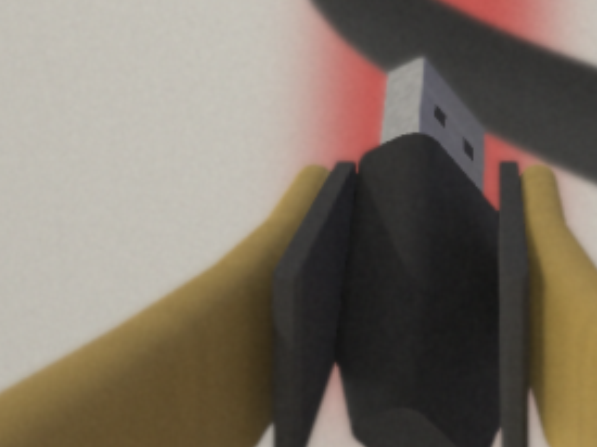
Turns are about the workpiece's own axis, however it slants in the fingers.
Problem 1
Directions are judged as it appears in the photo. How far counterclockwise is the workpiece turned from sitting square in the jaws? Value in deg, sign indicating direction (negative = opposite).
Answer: 30.8
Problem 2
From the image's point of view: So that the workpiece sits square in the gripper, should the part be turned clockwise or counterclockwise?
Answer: clockwise
